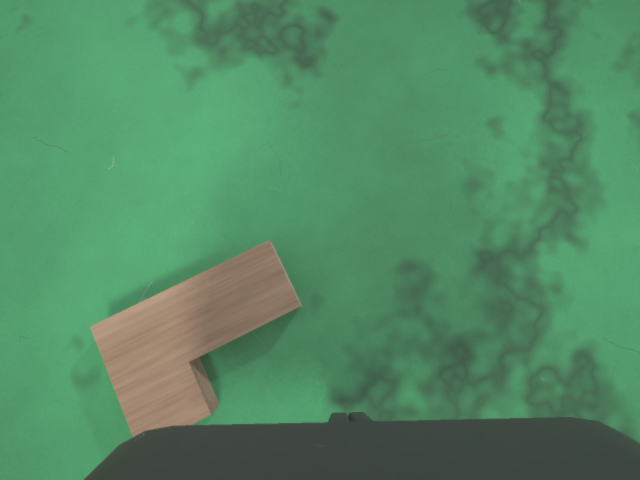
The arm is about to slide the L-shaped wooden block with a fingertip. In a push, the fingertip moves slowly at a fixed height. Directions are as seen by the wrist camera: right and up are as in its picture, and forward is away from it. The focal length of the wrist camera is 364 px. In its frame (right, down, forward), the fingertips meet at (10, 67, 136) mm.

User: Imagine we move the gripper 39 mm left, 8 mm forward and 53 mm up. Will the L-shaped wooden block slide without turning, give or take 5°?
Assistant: No

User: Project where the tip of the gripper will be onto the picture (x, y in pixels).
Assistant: (246, 274)

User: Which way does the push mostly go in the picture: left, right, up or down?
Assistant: up
